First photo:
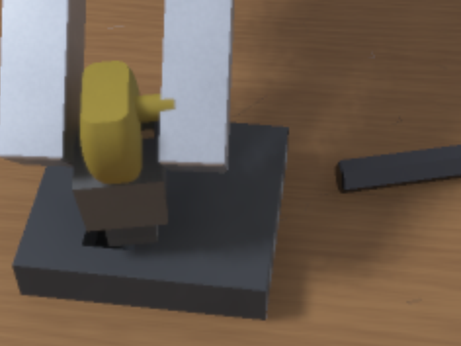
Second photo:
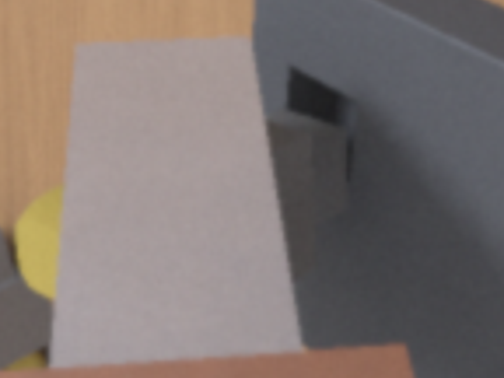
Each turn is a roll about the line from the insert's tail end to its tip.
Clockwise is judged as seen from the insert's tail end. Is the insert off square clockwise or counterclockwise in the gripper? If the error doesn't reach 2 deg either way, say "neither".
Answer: counterclockwise
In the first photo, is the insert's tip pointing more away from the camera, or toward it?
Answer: away
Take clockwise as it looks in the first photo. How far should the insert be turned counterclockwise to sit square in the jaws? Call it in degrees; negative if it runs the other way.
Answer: -6.7
